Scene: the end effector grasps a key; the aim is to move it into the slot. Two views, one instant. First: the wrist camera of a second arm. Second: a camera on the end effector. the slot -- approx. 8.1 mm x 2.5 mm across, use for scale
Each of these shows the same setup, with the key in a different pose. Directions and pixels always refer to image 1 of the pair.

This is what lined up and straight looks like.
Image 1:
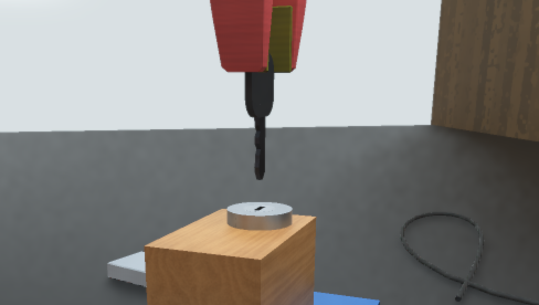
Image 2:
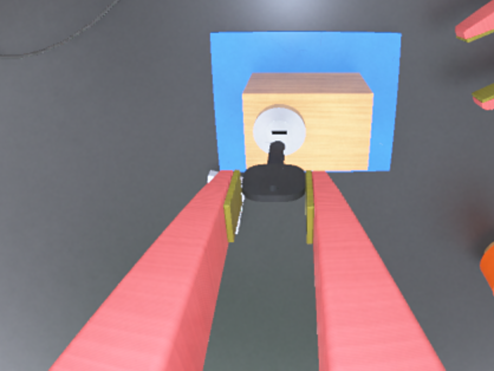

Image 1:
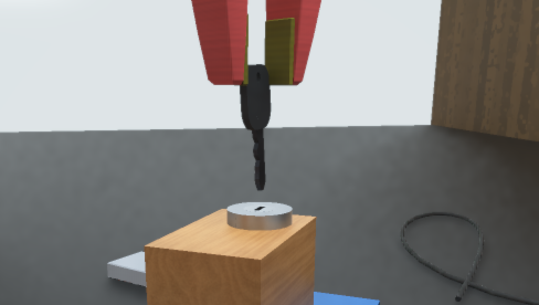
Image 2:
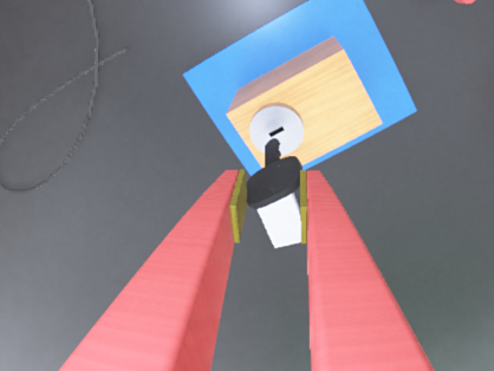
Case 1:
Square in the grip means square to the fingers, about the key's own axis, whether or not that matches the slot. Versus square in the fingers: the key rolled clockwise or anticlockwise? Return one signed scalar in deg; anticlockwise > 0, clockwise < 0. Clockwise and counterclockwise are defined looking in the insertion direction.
29
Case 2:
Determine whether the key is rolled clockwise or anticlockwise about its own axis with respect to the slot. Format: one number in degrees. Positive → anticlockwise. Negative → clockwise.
-1
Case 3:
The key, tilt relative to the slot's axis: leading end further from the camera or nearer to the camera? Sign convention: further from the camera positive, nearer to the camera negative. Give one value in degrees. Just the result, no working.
1
